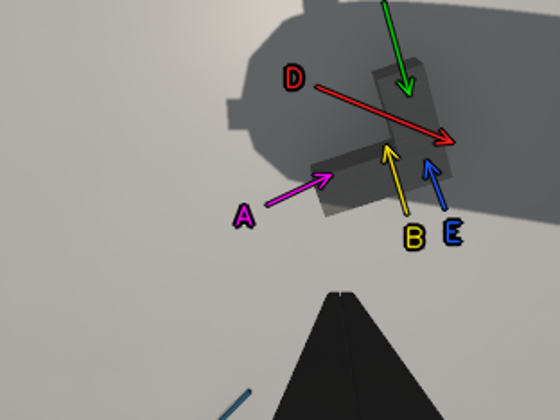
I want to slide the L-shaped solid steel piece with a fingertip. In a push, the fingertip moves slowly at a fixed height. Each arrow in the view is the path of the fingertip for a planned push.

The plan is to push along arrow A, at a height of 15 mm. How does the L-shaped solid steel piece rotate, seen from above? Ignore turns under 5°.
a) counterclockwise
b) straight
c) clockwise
b
